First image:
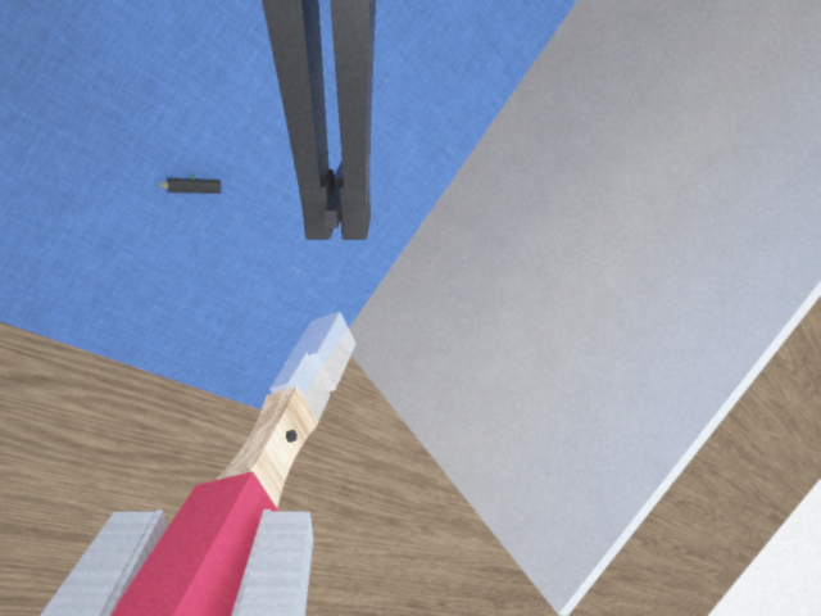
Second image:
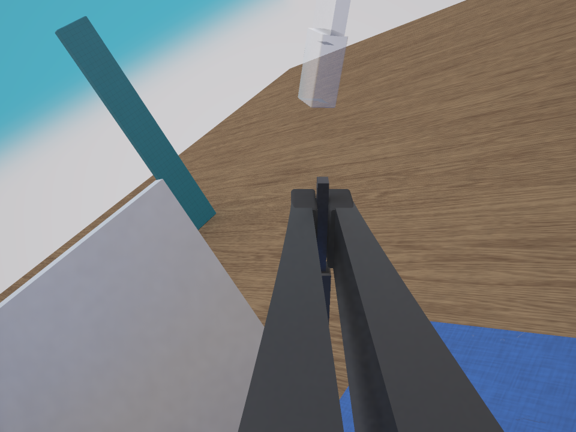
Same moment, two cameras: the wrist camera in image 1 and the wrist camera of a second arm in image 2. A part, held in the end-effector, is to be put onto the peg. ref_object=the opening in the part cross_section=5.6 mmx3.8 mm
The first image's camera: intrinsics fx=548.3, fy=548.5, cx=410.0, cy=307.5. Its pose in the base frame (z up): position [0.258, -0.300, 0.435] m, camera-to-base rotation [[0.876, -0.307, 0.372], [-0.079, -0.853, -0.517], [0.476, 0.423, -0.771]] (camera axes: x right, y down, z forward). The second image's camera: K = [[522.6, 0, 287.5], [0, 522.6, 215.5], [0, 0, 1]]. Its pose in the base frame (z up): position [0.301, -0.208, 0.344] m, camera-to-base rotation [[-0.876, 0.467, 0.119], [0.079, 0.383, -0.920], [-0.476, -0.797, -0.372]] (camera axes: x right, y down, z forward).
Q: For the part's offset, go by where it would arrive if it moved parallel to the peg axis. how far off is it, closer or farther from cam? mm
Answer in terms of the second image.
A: farther, 28.8 mm

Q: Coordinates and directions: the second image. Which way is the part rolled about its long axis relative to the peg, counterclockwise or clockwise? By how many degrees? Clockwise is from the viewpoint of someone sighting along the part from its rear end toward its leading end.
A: 23 degrees counterclockwise

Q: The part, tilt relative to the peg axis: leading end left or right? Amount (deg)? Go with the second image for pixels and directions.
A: 8 degrees left

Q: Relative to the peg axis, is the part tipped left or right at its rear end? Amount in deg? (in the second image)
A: 8 degrees right

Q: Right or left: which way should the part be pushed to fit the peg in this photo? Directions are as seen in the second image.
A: It should be pushed to the right.

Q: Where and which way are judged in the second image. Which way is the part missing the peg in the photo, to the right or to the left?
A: It's missing it to the left.

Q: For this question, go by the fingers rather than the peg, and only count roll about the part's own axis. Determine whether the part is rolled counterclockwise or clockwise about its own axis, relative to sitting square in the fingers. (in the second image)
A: counterclockwise

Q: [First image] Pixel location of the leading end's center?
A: (333, 332)

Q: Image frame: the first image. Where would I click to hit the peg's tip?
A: (331, 219)

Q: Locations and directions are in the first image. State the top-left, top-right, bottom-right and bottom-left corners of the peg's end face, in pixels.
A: (324, 210), (336, 210), (337, 228), (325, 228)

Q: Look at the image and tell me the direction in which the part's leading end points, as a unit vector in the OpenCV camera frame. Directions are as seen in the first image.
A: [0.13, -0.44, 0.89]

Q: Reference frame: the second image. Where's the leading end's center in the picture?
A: (316, 103)

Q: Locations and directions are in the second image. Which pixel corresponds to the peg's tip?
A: (322, 179)

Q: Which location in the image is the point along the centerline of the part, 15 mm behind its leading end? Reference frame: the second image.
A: (323, 58)

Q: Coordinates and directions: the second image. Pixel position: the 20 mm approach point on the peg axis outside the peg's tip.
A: (324, 116)

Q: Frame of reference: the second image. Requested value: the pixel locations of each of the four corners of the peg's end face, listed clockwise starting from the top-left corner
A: (316, 176), (327, 176), (329, 183), (317, 183)

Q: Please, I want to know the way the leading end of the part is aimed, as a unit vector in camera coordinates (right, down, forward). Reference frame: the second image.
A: [-0.13, 0.88, 0.46]

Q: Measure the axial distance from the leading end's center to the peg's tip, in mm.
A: 16.7

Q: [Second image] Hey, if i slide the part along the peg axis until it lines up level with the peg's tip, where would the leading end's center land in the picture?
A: (315, 148)

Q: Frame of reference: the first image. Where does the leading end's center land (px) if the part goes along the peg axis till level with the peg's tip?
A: (340, 306)

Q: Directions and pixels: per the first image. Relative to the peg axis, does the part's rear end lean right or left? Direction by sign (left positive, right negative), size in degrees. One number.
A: 8
